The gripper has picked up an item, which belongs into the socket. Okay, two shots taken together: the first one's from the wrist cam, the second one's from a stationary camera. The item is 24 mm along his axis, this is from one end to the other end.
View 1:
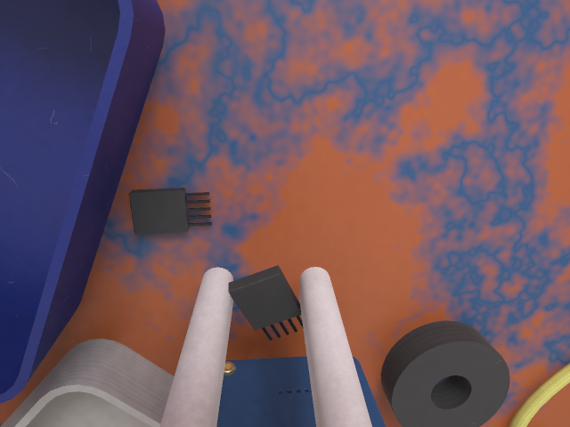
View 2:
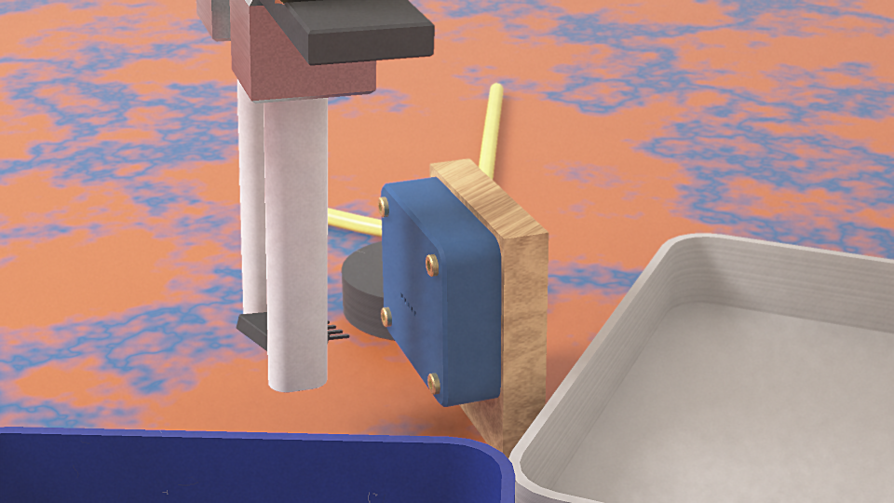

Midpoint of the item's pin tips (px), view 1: (287, 333)
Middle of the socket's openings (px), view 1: (297, 390)
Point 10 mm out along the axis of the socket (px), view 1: (298, 362)
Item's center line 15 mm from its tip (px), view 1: (267, 300)
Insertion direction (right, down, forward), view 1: [-0.01, 0.94, 0.33]
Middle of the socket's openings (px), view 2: (408, 304)
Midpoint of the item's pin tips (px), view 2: (335, 326)
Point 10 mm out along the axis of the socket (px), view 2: (368, 311)
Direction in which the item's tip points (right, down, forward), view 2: [0.70, -0.03, 0.71]
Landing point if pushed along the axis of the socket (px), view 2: (412, 314)
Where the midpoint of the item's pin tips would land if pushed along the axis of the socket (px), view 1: (286, 388)

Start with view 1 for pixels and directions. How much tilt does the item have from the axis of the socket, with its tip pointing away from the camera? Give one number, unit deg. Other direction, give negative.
+20

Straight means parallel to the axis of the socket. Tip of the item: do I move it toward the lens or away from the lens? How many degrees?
Toward the lens, 20°

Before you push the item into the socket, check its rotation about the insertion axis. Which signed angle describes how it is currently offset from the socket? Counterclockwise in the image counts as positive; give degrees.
-4°

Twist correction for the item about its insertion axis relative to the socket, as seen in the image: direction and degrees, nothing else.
counterclockwise 4°

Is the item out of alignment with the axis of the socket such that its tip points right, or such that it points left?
Right

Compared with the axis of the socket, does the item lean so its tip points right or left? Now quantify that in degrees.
21° right

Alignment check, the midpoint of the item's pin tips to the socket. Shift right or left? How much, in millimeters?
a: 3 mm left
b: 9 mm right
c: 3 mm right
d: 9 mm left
c

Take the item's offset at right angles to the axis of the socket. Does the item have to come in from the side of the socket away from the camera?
Yes

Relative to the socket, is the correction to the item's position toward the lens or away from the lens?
Toward the lens
